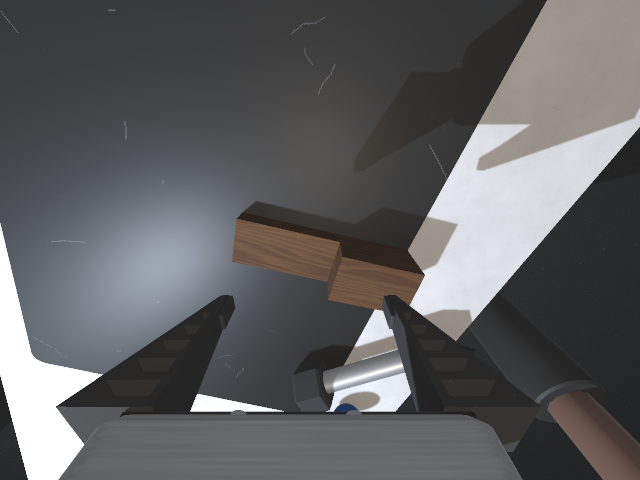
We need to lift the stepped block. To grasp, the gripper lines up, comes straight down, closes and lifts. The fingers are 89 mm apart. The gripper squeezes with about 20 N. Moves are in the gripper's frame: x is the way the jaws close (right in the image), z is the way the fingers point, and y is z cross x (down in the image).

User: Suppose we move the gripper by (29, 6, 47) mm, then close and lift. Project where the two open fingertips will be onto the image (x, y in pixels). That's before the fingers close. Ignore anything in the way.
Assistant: (291, 268) and (403, 268)

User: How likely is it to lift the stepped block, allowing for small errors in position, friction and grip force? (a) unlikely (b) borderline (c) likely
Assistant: a

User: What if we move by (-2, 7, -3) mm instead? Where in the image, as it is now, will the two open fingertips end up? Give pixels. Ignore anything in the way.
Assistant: (231, 313) and (378, 313)

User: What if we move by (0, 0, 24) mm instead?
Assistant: (245, 278) and (374, 278)

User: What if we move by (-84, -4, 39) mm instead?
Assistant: (137, 263) and (257, 263)

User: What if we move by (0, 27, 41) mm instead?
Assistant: (255, 294) and (367, 294)
